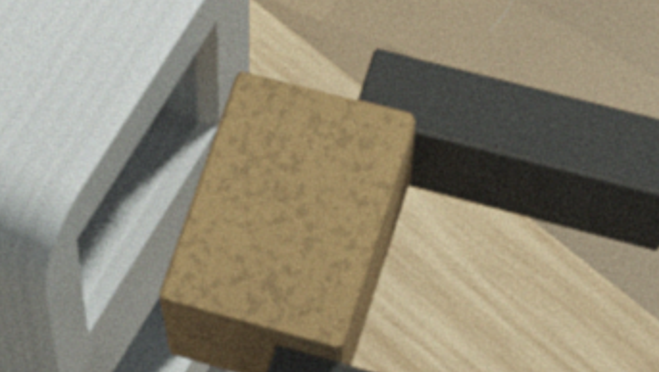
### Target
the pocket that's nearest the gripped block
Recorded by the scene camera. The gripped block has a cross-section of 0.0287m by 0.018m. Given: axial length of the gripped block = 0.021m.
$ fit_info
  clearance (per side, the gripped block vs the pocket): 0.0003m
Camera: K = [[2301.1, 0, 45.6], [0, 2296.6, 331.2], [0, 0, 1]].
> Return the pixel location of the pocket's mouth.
(152, 178)
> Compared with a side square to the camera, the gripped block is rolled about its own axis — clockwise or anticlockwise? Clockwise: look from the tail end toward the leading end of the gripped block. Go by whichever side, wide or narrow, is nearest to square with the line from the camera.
Clockwise
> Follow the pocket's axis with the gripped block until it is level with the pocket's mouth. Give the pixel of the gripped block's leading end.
(137, 184)
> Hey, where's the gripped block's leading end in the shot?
(201, 213)
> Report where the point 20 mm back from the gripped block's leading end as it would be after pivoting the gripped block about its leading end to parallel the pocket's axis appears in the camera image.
(359, 284)
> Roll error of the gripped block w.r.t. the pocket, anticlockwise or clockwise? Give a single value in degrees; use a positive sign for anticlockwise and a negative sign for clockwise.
7
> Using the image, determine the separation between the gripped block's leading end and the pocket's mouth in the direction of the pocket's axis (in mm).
8.4 mm
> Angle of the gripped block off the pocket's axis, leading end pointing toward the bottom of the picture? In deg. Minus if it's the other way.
9
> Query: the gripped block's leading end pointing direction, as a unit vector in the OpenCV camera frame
[-0.94, -0.27, 0.22]
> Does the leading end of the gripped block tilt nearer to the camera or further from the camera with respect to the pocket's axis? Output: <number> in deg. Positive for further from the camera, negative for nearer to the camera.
-5
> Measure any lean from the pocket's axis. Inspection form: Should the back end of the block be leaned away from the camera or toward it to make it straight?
The back end should be leaned 5° toward the camera.
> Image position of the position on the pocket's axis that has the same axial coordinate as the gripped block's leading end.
(215, 206)
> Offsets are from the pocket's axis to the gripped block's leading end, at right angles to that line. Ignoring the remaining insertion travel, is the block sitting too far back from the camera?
No.
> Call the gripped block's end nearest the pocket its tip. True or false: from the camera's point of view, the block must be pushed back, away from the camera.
True
